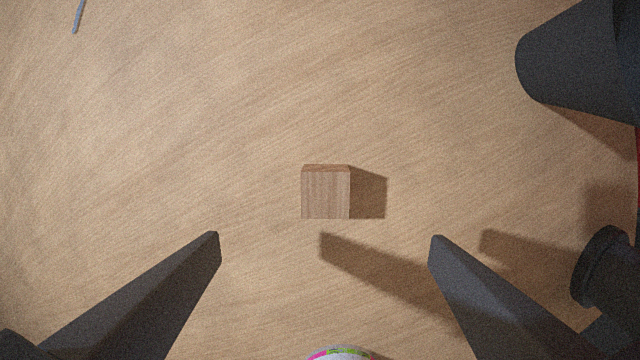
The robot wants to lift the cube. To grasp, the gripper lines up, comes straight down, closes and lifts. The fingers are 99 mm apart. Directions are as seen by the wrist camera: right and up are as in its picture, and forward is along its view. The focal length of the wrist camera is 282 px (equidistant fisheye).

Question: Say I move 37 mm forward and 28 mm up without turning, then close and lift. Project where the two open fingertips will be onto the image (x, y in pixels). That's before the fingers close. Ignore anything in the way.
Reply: (239, 185) and (406, 188)

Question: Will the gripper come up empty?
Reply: No

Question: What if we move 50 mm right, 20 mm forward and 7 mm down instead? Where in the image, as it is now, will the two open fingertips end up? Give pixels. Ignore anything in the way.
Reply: (325, 252) and (491, 247)

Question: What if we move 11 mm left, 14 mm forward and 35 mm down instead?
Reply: (215, 299) and (396, 306)
